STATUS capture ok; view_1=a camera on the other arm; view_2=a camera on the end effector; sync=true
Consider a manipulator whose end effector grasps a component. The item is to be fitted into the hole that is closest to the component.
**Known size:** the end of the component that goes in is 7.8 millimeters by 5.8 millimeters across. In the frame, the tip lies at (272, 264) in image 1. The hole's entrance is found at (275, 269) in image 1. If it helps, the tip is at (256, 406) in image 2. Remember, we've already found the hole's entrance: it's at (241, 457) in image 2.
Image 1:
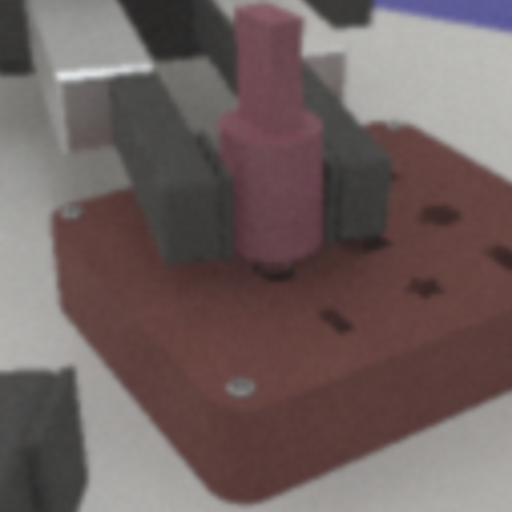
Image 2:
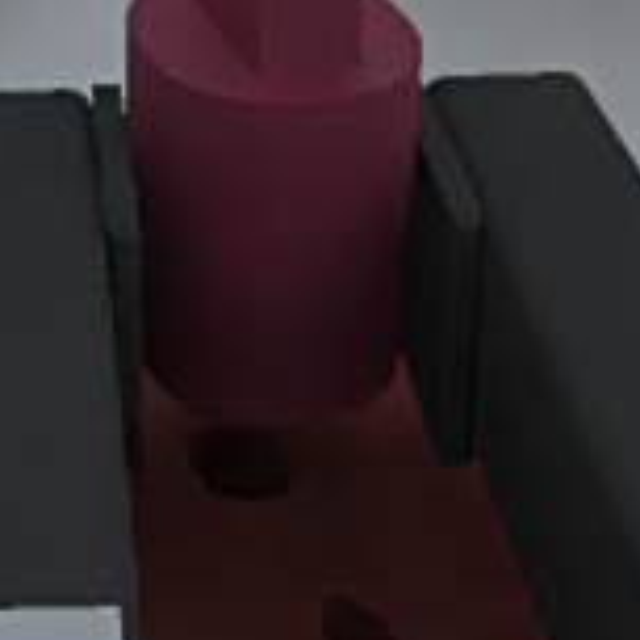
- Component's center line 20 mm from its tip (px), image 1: (270, 169)
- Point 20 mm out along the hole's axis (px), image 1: (277, 178)
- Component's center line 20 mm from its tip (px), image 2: (266, 153)
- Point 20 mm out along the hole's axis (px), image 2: (243, 196)
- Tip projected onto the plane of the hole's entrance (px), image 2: (255, 439)
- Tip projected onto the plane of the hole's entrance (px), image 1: (272, 275)

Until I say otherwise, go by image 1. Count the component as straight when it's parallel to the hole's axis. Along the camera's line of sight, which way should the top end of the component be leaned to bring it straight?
Toward the camera

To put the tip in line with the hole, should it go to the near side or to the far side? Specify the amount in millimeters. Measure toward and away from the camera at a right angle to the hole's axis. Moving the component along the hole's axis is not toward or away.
2.3 mm to the far side

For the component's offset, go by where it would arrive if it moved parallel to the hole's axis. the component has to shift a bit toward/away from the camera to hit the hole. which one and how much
away, 2.3 mm

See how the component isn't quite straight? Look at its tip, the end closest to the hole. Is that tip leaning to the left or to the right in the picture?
Right

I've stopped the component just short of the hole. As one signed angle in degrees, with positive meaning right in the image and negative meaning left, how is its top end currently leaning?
-2°

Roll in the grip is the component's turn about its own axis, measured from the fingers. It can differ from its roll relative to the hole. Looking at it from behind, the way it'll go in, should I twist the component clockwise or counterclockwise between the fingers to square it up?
clockwise

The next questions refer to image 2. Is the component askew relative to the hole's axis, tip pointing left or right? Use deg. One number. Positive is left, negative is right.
+1
